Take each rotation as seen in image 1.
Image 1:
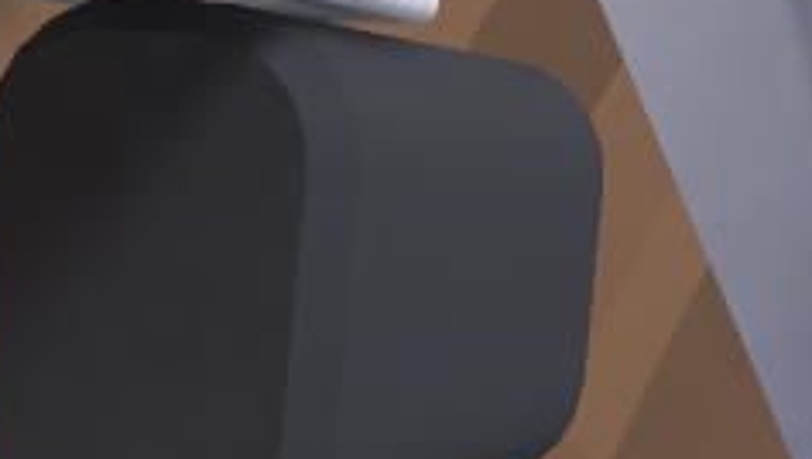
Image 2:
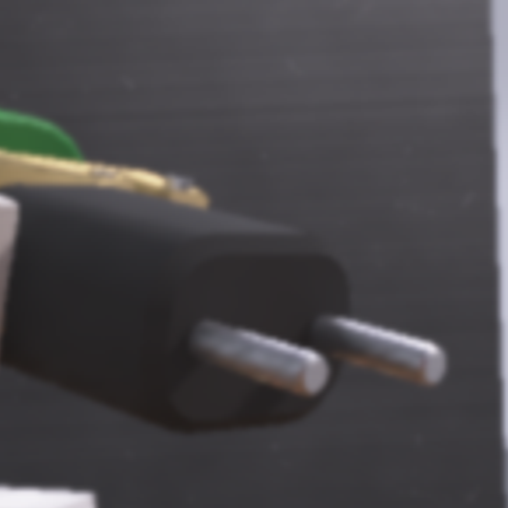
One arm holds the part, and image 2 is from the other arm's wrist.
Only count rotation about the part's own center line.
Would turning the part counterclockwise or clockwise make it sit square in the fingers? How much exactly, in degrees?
counterclockwise, 3 deg
